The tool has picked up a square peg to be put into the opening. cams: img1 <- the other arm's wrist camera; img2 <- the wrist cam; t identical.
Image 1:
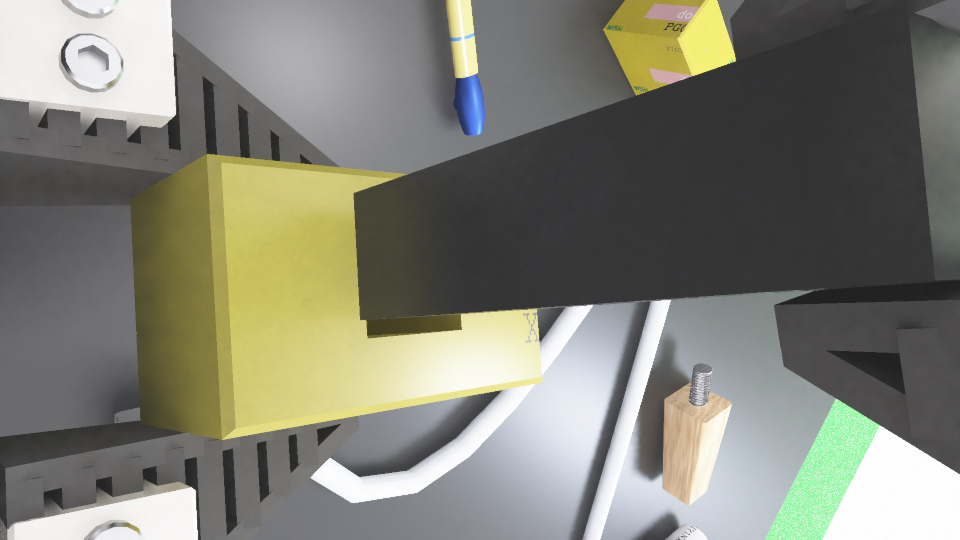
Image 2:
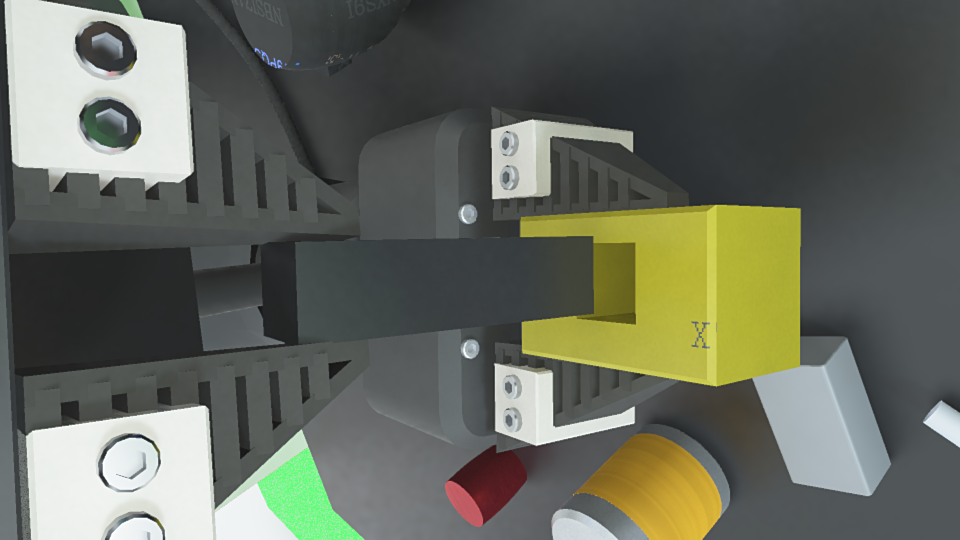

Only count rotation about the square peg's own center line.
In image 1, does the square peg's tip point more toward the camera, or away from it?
away
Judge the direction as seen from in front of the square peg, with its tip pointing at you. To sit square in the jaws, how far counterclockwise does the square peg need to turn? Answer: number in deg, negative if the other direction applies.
-7
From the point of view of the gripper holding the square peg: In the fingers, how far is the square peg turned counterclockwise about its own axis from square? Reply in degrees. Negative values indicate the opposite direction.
-7
